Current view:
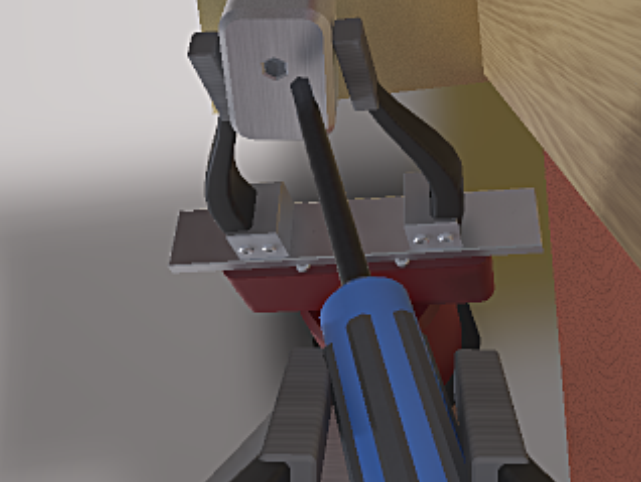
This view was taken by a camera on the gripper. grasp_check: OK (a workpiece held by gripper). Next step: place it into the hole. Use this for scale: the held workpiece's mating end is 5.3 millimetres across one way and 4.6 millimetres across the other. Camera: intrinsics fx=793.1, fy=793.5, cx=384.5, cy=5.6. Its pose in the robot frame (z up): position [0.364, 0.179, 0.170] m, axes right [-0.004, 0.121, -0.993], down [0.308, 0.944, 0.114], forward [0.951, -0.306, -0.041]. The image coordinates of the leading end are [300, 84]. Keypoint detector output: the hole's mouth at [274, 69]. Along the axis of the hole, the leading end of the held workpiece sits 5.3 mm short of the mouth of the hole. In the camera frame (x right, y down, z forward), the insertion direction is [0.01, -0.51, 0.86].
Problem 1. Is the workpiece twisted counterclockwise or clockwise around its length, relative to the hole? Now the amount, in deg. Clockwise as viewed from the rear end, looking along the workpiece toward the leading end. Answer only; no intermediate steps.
counterclockwise, 14°
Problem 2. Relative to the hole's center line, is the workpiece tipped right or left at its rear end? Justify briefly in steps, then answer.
Leading end at [300, 84]
50 mm back along its center line: [344, 239]
If it were straight, that would be at [271, 249]
The difference has a component of 70.0 px right
At about 5.54 px/mm, that's 70.0 / 5.54 = 12.6 mm
Its rear end leans asin(12.6 / 50) = 15° that way, so its leading end points left
Answer: right
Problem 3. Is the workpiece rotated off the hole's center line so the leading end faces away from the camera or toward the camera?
away
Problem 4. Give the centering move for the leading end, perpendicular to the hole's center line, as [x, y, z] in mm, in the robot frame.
[-0.4, -1.3, 6.6]
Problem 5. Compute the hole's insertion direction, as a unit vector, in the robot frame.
[0.67, -0.74, -0.11]
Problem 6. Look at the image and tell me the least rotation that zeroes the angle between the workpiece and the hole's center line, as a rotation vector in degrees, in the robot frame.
[11, 10, 0]
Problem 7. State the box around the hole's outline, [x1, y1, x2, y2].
[263, 59, 285, 78]
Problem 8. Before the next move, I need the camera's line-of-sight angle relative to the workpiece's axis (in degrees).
35°
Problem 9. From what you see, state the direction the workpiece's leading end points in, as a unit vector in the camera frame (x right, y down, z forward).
[-0.25, -0.48, 0.84]
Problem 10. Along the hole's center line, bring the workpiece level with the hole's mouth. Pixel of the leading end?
[302, 71]
